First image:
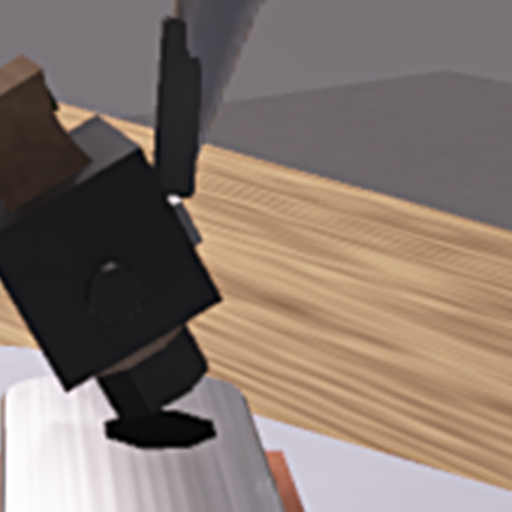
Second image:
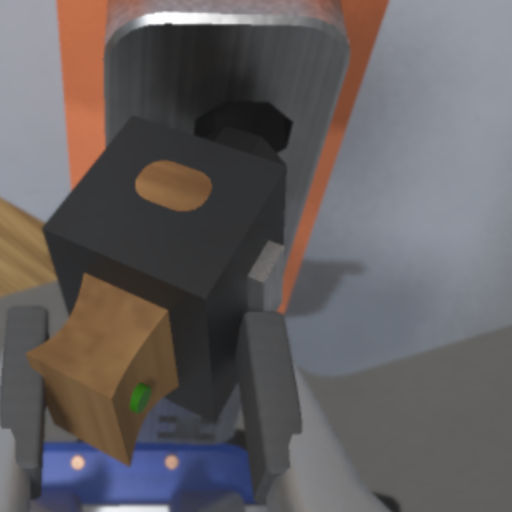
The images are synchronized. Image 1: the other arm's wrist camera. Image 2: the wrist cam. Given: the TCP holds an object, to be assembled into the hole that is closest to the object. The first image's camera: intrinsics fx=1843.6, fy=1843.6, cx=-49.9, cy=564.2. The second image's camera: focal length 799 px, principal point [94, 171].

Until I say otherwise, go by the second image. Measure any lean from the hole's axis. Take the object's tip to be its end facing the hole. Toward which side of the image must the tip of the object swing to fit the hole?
Left
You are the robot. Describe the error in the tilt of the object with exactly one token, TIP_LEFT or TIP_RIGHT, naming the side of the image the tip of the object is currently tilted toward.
TIP_RIGHT
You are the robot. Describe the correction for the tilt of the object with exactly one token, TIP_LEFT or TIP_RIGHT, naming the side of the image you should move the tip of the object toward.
TIP_LEFT
